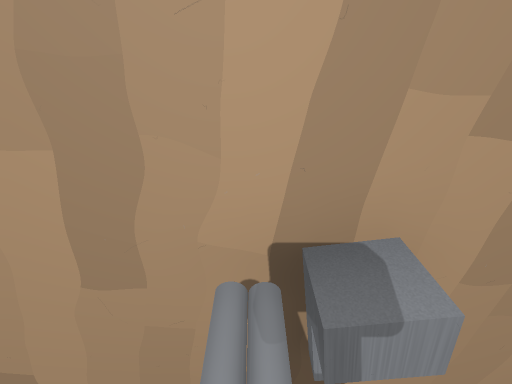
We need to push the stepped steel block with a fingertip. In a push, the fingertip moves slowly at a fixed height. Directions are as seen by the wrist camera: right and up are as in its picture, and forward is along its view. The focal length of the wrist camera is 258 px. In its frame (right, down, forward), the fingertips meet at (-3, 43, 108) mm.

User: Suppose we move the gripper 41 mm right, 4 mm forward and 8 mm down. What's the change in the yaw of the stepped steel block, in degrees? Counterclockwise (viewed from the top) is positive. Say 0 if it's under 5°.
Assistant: -21
